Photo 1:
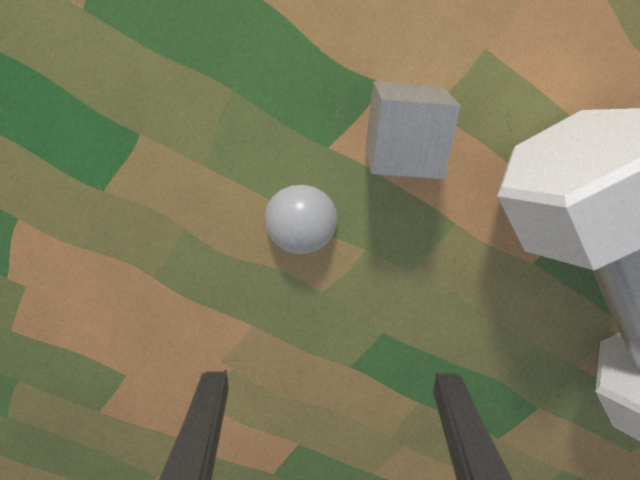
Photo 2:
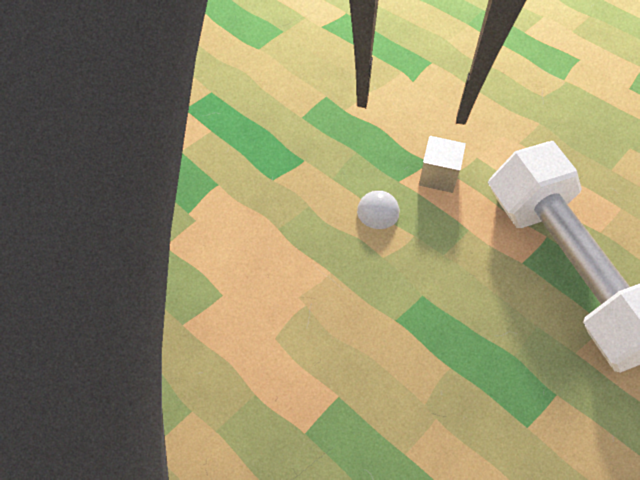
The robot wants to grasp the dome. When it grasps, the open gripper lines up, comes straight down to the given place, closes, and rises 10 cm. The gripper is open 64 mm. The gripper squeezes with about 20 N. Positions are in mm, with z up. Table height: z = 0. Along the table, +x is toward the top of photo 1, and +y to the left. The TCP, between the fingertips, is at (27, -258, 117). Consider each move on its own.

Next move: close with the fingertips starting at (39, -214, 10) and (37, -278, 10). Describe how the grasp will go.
It slips out as the fingers close.

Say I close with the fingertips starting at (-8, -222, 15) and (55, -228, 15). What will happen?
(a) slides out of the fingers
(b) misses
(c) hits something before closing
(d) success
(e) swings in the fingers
b
